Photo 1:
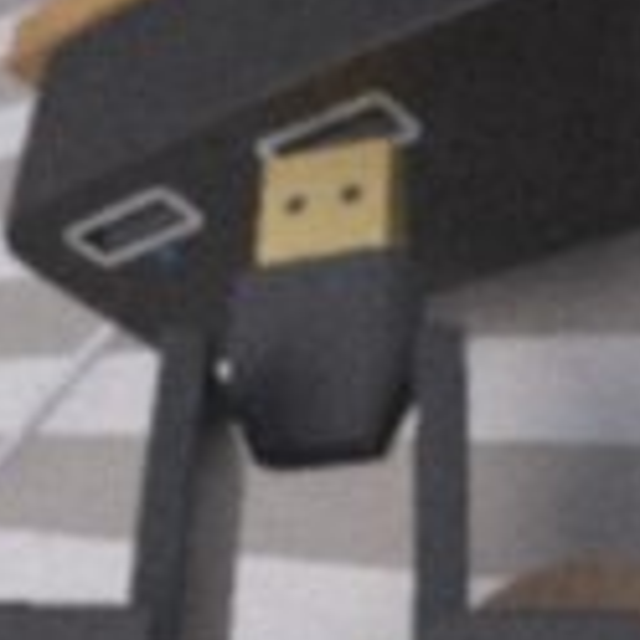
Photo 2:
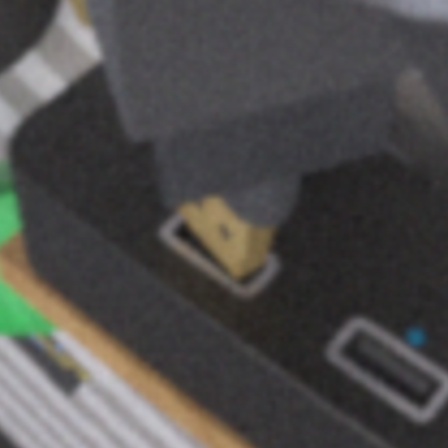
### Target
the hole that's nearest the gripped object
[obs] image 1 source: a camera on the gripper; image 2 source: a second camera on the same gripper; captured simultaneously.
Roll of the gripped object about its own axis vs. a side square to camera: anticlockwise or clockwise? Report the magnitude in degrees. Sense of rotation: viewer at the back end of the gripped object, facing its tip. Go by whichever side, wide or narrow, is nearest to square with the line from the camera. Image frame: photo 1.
Anticlockwise, 24°
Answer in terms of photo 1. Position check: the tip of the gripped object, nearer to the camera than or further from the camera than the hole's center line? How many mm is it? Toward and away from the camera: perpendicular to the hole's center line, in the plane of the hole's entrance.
Further, 0.1 mm
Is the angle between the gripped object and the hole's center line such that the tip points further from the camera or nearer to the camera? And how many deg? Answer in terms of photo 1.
Nearer, 4°
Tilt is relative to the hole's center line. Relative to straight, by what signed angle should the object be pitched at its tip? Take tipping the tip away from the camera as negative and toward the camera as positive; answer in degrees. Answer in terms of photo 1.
-4°
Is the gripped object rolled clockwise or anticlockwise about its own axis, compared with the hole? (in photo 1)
Clockwise
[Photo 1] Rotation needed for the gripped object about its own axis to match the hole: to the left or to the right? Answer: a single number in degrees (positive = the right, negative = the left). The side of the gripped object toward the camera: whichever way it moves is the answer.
-13
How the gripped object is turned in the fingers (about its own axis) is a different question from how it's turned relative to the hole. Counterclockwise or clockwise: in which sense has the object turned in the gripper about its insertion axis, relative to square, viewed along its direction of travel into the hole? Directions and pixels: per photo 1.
Counterclockwise
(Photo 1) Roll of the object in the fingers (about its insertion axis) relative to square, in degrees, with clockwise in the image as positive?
-19°
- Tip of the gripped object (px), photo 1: (336, 161)
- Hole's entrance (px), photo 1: (337, 139)
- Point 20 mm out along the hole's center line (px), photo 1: (324, 322)
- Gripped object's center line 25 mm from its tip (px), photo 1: (321, 411)
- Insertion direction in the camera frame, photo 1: [0.01, -0.90, 0.43]
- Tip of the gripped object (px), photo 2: (221, 236)
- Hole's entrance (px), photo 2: (219, 248)
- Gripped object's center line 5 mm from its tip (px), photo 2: (225, 211)
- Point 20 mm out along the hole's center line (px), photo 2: (227, 144)
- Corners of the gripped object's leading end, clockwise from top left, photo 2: (177, 210), (206, 195), (266, 262), (236, 279)
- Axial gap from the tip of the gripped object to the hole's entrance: 2.5 mm
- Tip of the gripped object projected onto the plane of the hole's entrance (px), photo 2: (220, 247)
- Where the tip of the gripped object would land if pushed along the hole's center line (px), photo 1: (338, 140)
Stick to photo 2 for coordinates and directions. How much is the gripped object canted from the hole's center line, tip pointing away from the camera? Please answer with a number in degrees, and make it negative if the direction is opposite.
-1
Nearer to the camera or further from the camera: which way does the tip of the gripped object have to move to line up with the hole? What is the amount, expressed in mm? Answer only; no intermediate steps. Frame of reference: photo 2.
Nearer, 0.1 mm
